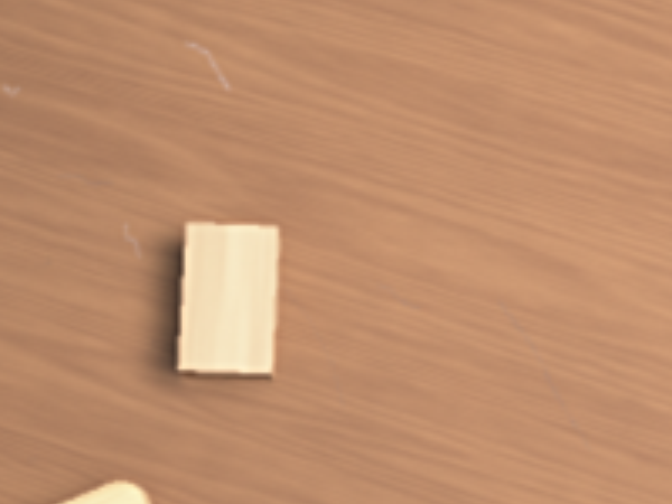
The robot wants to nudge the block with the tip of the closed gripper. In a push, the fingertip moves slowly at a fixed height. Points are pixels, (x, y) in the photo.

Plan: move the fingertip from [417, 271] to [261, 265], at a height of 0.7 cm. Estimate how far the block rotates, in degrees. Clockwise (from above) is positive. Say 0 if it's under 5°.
-34
